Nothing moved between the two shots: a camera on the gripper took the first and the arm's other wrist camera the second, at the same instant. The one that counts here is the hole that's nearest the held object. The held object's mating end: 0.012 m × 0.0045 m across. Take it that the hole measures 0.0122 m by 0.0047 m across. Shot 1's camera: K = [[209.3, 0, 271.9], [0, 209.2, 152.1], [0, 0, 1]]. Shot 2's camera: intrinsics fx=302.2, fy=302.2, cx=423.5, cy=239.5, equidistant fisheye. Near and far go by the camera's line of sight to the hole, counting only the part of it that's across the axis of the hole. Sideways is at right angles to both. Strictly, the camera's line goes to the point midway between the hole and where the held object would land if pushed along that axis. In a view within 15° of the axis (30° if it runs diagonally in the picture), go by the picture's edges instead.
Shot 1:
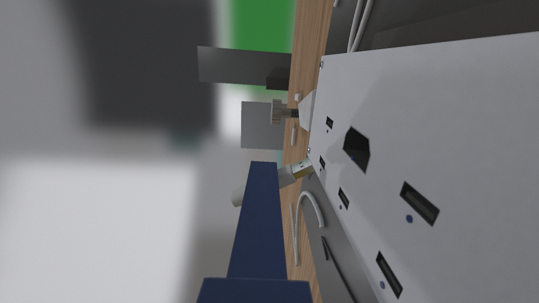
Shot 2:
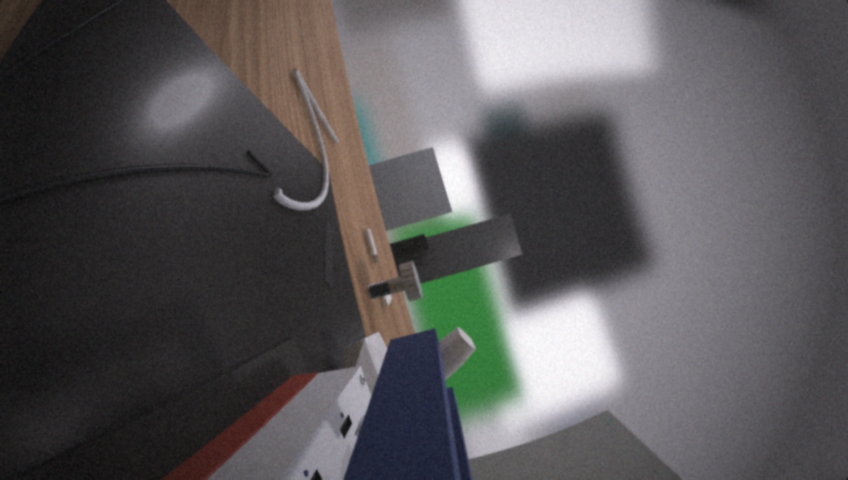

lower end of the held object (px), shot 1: [311, 163]
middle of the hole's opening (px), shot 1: [322, 162]
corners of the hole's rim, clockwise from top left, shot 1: [320, 154], [325, 163], [324, 170], [319, 161]
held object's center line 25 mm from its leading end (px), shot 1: [273, 181]
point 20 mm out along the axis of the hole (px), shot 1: [289, 160]
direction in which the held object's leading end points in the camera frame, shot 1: [0.89, -0.43, -0.13]
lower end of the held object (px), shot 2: [362, 429]
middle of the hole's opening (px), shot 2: [346, 426]
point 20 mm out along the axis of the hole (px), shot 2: [396, 419]
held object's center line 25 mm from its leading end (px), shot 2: [409, 390]
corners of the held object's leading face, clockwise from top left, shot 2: [360, 417], [369, 424], [363, 442], [353, 434]
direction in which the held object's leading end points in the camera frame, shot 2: [-0.69, 0.72, 0.01]
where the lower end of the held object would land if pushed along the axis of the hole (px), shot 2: [344, 431]
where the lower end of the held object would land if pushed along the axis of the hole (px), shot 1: [323, 164]
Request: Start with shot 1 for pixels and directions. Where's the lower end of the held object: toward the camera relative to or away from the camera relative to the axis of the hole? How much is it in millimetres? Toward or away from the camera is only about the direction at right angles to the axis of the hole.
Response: 3.3 mm toward
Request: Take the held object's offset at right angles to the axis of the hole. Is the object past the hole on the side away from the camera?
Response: No
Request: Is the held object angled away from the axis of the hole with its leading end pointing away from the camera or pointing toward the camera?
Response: toward
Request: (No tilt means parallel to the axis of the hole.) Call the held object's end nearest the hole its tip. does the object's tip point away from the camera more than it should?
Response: no
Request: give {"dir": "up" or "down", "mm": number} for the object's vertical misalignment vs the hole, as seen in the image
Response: {"dir": "down", "mm": 1.1}
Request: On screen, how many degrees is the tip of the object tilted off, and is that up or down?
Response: 27°, up
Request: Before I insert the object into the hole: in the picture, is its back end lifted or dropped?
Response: Dropped
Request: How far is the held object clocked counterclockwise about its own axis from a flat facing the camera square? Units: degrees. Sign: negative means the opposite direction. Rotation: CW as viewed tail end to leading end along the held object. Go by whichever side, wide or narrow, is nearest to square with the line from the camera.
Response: -26
